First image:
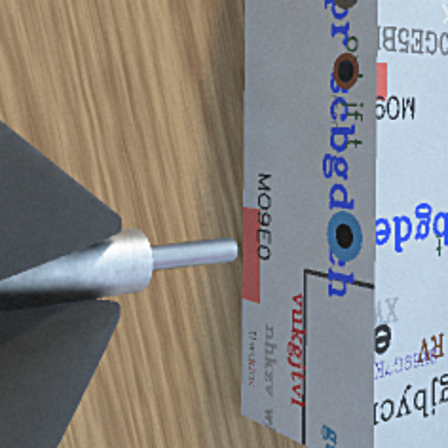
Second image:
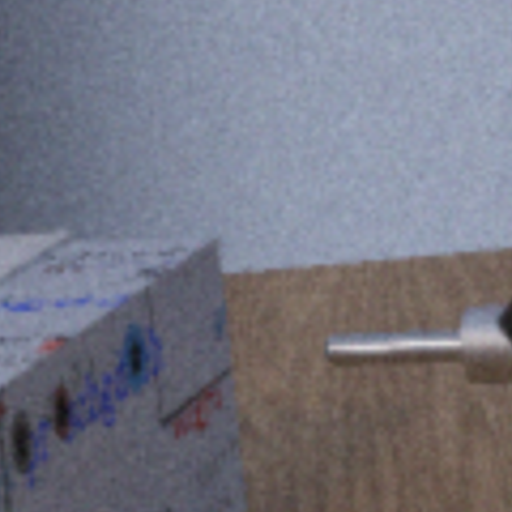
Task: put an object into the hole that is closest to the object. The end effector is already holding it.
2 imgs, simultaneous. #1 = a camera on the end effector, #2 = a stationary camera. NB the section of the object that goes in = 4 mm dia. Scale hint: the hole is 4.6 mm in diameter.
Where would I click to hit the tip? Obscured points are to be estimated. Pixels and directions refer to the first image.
[233, 248]
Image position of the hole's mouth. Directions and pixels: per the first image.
[344, 236]
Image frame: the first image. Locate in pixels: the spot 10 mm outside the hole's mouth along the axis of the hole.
[302, 240]
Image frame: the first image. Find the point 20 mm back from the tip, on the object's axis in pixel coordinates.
[124, 261]
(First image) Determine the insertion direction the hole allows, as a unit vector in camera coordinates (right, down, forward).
[0.79, 0.01, 0.61]
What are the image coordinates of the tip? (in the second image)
[327, 350]
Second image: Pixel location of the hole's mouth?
[135, 357]
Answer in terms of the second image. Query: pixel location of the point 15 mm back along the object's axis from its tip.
[446, 346]
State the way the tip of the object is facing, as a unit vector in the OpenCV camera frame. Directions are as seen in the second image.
[-0.92, 0.07, 0.38]
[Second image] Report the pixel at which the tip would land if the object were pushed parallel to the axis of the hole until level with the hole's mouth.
[135, 357]
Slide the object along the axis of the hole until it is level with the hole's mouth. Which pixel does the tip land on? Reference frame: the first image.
[344, 236]
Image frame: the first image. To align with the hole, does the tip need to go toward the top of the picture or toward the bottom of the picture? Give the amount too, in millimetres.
0.0 mm
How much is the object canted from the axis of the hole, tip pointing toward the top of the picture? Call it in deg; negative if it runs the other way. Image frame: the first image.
0
